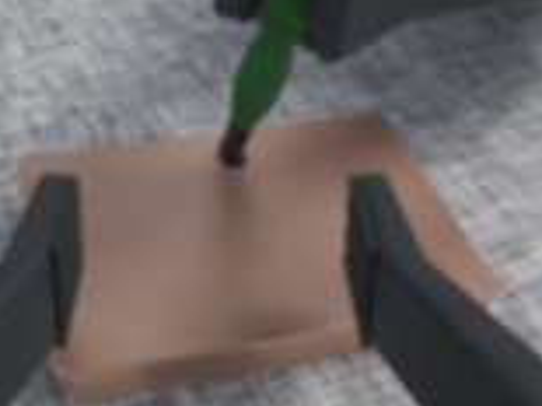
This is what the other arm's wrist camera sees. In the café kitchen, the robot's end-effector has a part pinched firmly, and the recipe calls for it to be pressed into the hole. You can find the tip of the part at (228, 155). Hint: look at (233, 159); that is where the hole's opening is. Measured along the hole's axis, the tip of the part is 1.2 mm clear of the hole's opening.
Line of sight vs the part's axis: 39 deg
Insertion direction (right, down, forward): [-0.05, 0.78, 0.62]
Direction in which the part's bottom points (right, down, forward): [-0.23, 0.58, 0.78]
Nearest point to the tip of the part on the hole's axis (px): (233, 155)
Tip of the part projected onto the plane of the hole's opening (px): (228, 159)

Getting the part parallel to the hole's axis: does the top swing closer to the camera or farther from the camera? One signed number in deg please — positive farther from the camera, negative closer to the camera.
15

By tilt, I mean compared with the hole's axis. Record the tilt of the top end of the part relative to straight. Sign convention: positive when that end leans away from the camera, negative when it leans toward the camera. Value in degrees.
-15°

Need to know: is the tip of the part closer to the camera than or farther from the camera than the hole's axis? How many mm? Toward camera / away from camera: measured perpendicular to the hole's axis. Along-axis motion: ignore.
0 mm

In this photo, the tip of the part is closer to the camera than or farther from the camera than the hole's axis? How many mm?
0 mm

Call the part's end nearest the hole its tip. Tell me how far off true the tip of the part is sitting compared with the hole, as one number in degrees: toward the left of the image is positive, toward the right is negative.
12°

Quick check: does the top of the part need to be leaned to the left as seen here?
Yes.
